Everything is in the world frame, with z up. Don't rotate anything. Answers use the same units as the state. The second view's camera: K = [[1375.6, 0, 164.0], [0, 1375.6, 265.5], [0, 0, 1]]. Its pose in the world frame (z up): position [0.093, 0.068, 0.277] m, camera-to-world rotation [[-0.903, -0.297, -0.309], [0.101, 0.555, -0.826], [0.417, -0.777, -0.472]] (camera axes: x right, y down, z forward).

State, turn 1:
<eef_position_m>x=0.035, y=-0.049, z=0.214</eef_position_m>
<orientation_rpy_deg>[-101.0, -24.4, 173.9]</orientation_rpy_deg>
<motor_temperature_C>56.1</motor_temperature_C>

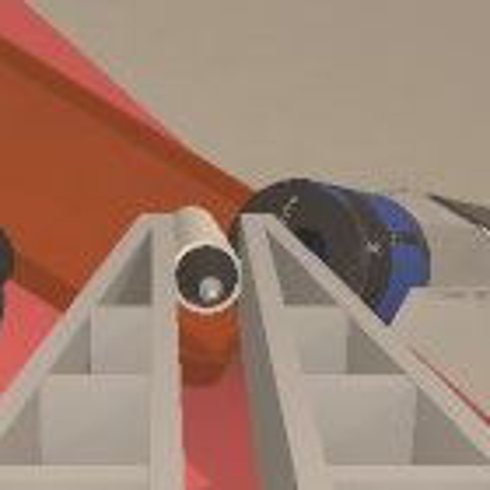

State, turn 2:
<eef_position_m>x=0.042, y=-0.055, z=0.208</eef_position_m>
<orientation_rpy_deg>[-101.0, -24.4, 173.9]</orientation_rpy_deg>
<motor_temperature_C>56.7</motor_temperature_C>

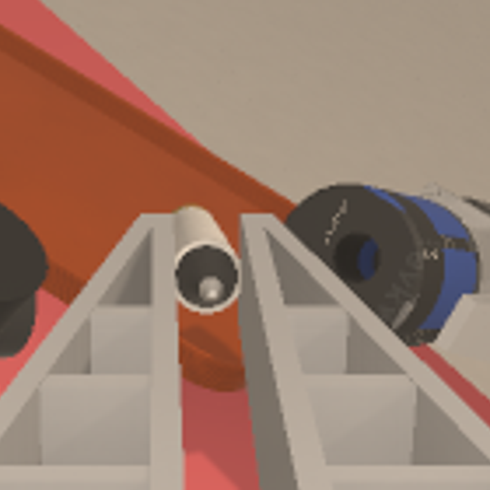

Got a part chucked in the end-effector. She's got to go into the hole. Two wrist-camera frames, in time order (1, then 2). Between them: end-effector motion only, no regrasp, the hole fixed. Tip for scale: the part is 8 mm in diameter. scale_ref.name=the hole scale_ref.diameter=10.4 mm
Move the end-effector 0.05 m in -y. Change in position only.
x=0.000, y=-0.050, z=0.000
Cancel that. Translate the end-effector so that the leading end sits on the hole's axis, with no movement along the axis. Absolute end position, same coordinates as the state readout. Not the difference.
x=0.042, y=-0.054, z=0.207
